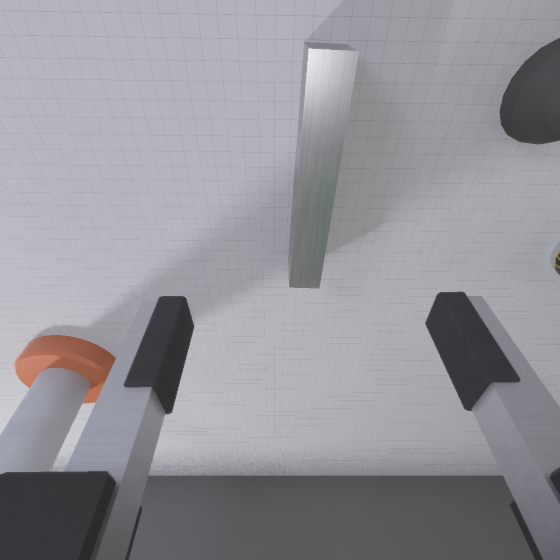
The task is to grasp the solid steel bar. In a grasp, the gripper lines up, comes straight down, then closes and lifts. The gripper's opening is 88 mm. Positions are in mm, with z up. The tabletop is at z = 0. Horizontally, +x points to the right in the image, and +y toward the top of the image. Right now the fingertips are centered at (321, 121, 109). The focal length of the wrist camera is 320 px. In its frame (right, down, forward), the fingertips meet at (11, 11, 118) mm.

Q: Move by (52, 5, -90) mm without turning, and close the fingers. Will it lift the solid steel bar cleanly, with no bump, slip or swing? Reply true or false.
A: false

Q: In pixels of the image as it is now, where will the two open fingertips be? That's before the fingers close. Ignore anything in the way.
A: (313, 191) and (468, 189)
